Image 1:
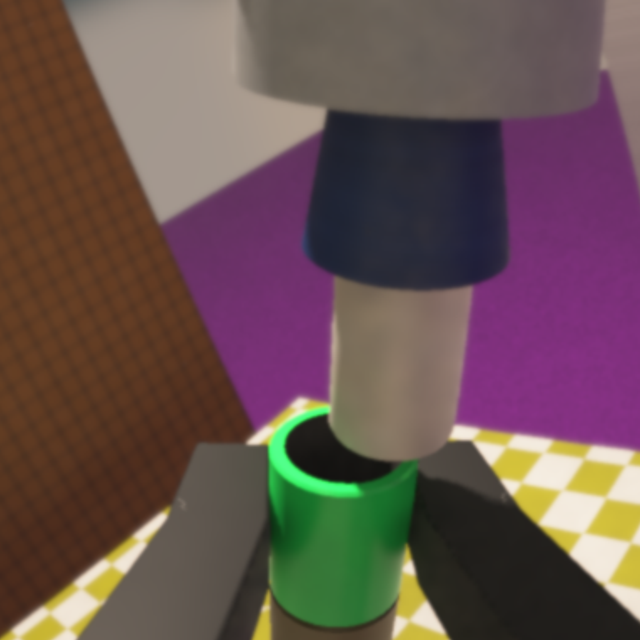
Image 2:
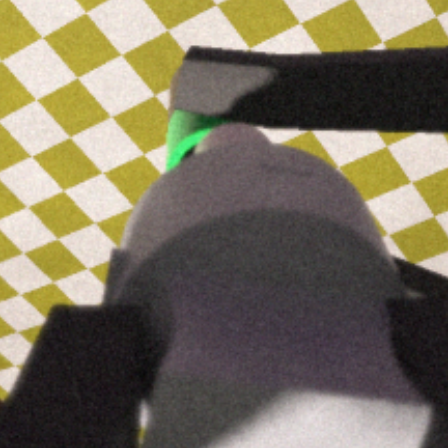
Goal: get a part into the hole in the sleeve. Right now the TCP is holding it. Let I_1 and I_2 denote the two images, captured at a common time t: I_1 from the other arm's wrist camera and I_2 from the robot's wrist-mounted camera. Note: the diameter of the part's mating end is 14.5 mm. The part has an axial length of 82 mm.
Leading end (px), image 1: (391, 424)
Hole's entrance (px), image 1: (344, 445)
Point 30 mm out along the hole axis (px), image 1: (356, 208)
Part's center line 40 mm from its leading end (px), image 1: (415, 72)
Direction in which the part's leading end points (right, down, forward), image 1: [0.00, 0.93, 0.36]
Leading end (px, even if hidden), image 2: (234, 161)
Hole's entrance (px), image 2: (216, 177)
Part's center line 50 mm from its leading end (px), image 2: (255, 302)
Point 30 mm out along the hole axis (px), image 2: (223, 250)
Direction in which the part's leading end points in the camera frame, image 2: [0.01, -0.25, 0.97]
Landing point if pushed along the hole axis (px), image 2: (233, 152)
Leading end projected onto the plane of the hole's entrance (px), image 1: (388, 455)
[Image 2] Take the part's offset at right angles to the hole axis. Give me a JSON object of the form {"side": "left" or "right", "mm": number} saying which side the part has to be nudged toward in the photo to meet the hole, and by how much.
{"side": "left", "mm": 3}
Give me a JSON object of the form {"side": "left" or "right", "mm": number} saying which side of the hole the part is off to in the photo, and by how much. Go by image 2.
{"side": "right", "mm": 3}
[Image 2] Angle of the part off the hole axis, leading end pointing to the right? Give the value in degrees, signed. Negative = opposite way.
0.0
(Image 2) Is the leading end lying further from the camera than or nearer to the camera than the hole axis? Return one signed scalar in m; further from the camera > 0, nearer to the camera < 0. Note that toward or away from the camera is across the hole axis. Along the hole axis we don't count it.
-0.004
